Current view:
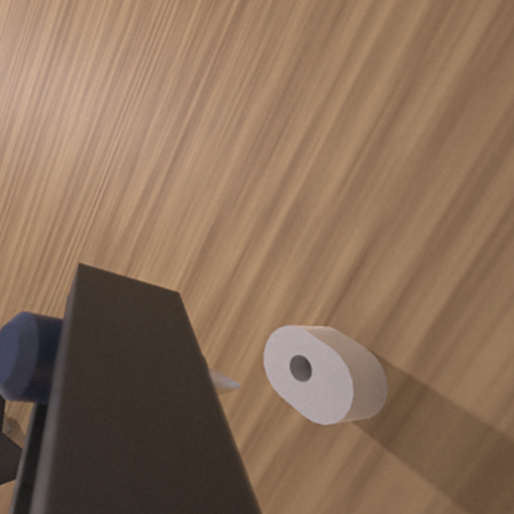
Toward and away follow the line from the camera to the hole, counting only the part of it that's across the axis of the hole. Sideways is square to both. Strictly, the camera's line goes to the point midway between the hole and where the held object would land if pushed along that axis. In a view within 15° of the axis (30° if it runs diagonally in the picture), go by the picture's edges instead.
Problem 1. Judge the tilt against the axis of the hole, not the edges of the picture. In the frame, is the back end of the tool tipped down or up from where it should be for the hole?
up

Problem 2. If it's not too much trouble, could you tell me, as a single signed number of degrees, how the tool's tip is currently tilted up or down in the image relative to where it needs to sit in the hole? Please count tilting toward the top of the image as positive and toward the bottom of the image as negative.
-7°

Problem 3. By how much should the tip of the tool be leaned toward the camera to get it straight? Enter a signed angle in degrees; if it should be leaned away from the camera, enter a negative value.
5°

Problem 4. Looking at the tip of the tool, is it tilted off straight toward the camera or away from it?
Away

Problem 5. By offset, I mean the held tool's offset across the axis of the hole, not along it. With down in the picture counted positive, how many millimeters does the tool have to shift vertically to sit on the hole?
-2.7 mm

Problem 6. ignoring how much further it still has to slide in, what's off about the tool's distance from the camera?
it's too far

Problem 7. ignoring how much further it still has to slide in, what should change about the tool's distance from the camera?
make it closer

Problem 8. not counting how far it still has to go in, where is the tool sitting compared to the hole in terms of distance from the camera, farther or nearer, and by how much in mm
farther, 2.3 mm
